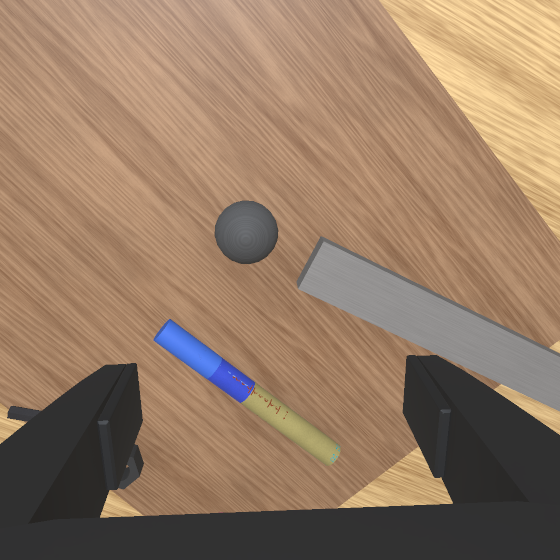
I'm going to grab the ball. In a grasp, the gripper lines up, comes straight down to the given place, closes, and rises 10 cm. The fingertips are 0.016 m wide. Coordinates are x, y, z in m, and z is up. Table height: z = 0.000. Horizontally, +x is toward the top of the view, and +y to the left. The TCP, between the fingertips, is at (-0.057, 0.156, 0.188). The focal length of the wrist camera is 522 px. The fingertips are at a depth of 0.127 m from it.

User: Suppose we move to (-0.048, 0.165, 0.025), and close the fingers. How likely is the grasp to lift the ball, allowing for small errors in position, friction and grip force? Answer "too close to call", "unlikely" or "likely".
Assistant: too close to call

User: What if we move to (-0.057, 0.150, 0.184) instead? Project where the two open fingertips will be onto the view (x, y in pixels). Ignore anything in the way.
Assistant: (167, 384) and (423, 376)

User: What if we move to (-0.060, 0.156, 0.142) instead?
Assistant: (171, 330) and (366, 324)
